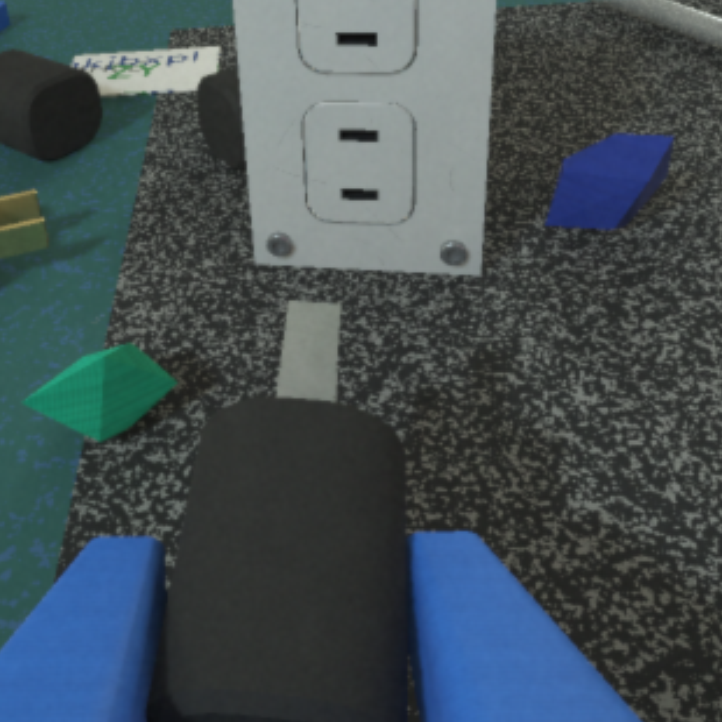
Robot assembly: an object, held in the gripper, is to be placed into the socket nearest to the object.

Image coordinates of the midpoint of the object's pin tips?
(314, 338)
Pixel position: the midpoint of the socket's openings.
(358, 165)
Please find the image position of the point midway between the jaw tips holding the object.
(284, 580)
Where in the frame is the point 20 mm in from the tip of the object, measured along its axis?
(300, 481)
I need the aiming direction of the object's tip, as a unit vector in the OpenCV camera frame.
[0.11, -0.62, 0.77]
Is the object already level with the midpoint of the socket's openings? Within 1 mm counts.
no
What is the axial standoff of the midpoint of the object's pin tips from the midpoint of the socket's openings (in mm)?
62.5
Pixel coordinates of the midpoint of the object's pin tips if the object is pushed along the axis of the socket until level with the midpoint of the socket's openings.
(360, 123)
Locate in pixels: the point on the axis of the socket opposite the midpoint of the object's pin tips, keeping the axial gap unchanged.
(313, 392)
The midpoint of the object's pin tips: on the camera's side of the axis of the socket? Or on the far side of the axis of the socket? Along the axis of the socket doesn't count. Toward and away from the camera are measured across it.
camera's side
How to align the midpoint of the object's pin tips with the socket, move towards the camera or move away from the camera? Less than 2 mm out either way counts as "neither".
away
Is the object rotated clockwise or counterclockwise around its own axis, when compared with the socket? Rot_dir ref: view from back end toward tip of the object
clockwise
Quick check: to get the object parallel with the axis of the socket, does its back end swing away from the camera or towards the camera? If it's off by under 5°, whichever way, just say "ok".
towards
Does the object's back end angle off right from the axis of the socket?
yes
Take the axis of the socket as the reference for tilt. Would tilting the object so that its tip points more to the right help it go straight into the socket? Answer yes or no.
yes
